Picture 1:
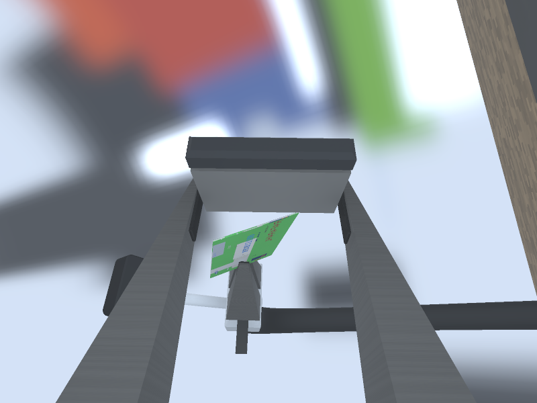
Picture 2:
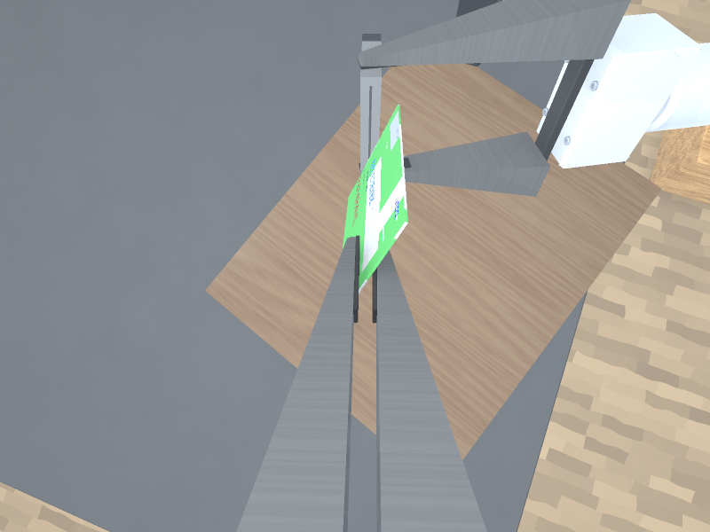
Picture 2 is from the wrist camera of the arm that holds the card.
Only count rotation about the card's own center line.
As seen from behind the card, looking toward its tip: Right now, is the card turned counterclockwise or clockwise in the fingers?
clockwise

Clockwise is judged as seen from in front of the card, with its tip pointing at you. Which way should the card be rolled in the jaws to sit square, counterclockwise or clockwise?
clockwise

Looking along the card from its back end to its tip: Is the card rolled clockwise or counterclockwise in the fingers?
clockwise

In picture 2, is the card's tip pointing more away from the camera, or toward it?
away
